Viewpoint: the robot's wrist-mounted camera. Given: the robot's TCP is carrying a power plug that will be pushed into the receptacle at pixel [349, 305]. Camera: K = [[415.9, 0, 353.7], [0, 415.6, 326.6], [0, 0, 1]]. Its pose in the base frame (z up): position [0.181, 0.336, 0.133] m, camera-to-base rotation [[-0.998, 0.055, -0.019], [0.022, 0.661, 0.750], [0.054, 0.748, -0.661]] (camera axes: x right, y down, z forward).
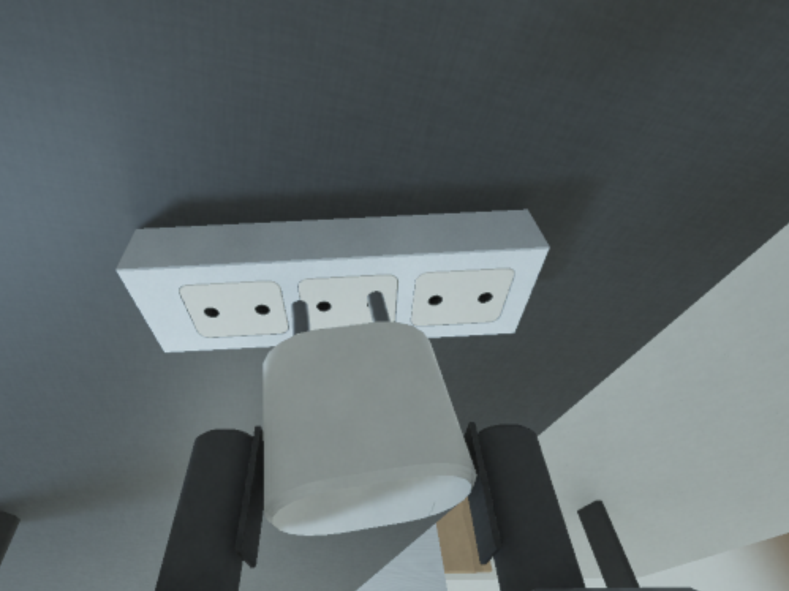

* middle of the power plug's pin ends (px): (337, 300)
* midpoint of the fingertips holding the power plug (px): (364, 437)
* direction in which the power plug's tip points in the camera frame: [-0.15, -0.74, 0.65]
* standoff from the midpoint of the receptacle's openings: 36 mm
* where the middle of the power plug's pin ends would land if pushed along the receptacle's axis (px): (334, 218)
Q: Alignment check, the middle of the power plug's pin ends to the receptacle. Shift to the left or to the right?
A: right
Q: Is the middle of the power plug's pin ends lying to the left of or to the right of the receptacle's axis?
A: left
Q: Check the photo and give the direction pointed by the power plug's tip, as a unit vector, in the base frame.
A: [0.10, -0.01, -1.00]
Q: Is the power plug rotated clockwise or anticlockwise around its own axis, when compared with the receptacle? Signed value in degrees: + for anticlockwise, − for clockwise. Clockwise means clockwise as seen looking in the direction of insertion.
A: 0
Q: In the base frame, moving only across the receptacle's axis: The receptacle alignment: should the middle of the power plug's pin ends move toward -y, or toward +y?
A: +y
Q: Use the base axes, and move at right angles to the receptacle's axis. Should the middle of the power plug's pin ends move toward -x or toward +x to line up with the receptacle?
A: -x
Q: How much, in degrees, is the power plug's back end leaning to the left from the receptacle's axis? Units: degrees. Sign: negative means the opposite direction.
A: -6
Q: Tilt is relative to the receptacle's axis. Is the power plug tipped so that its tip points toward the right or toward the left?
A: Its tip points toward the left.
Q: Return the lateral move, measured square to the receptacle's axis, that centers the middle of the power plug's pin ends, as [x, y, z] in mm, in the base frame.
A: [-3.4, 38.5, 0.0]
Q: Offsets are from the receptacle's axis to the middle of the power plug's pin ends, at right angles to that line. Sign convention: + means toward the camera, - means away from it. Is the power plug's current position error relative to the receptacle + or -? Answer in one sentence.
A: The error is +.
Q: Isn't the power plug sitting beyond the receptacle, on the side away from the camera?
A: No
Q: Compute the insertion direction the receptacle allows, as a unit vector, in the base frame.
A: [0.00, 0.00, -1.00]
